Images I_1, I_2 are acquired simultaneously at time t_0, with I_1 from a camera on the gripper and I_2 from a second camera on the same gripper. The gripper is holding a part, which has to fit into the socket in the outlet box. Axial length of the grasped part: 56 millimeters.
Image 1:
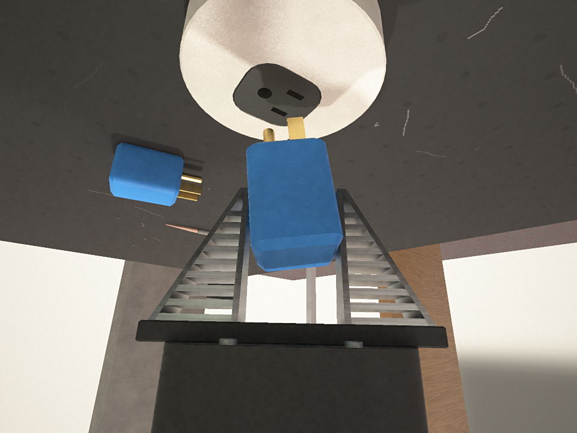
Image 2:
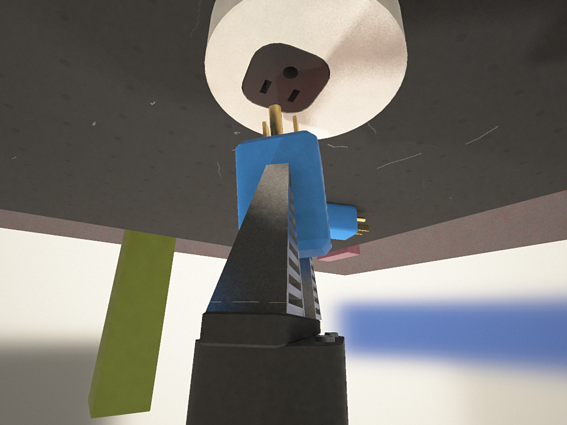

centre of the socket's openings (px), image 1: (276, 99)
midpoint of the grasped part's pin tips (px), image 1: (282, 129)
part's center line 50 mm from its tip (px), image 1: (295, 241)
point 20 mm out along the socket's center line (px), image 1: (275, 138)
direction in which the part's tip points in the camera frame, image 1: [-0.10, -0.90, 0.42]
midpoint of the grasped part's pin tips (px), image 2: (277, 115)
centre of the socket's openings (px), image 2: (284, 83)
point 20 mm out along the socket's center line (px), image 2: (283, 124)
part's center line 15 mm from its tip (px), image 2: (280, 149)
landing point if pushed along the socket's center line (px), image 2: (278, 88)
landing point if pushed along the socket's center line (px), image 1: (283, 104)
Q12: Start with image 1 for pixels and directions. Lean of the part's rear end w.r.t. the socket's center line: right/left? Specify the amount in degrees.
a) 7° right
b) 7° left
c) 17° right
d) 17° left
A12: a
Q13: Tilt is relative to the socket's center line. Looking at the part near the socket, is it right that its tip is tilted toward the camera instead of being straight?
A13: No
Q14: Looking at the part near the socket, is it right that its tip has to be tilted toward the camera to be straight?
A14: Yes
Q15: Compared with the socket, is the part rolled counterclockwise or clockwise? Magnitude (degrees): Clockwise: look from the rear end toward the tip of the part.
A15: counterclockwise, 34°
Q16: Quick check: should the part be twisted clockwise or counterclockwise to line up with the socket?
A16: clockwise
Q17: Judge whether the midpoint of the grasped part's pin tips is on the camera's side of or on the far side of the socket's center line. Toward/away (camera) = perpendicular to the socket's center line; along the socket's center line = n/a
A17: far side
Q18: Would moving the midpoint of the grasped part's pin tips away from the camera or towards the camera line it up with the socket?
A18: towards
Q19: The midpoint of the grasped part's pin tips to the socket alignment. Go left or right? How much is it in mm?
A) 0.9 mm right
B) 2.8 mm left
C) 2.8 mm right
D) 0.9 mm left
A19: B
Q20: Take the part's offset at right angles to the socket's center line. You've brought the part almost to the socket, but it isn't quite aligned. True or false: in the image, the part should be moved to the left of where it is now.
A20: True
